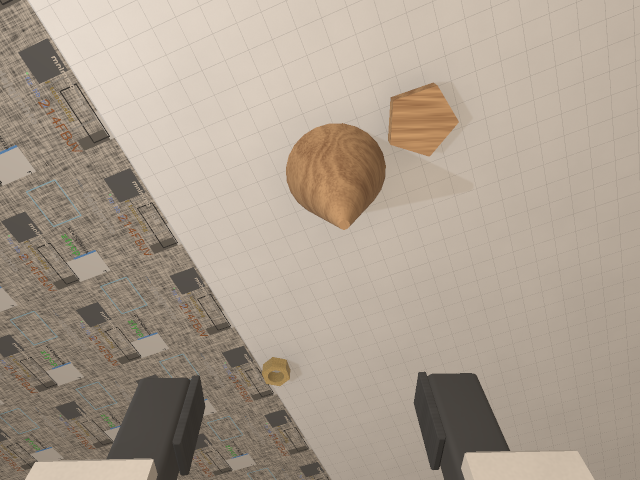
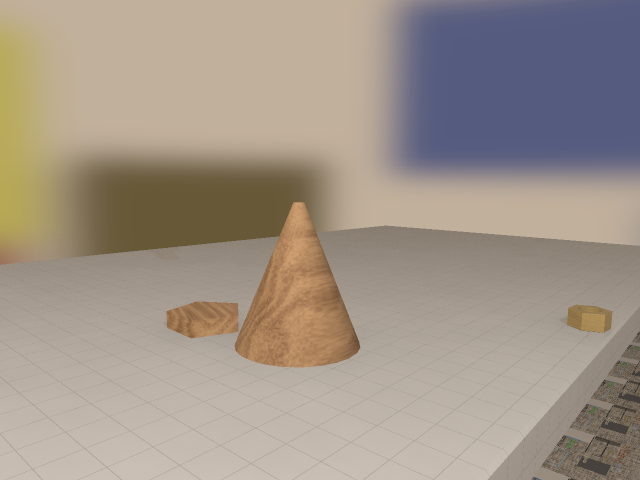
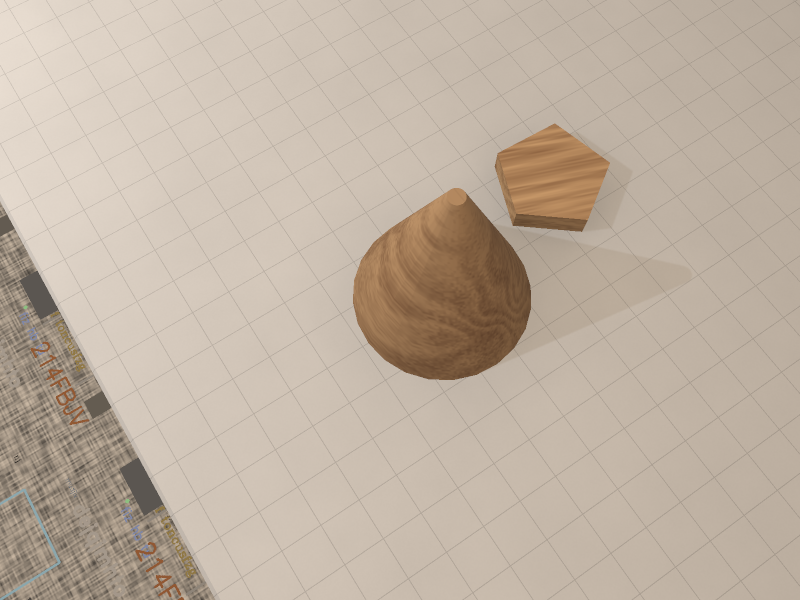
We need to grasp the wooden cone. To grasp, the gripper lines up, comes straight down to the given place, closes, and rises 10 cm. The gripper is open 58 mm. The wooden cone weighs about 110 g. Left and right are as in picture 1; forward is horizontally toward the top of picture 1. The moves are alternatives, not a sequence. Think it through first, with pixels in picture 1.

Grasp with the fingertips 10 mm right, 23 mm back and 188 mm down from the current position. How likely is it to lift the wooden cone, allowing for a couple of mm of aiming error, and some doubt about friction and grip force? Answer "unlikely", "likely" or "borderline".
Open fingertips: (280, 193) and (367, 193)
Their height above the table: 70 mm
Way in: clear.
The fingers overlap it by 16 mm from their tips.
They meet a corner or a slope.
That's too steep for friction to hold.
Answer: unlikely

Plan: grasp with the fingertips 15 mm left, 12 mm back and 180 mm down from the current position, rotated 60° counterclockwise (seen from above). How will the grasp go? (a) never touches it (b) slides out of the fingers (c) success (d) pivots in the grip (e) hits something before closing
Open fingertips: (265, 218) and (307, 144)
Their height above the table: 78 mm
Way in: clear.
Between the pads: nothing. They close 28 mm to the side of it.
Answer: a

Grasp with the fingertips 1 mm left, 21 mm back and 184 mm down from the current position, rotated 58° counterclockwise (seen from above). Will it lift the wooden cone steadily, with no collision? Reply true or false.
Open fingertips: (285, 227) and (331, 157)
Their height above the table: 74 mm
Way in: clear.
Between the pads: nothing. They close 10 mm to the side of it.
Answer: false
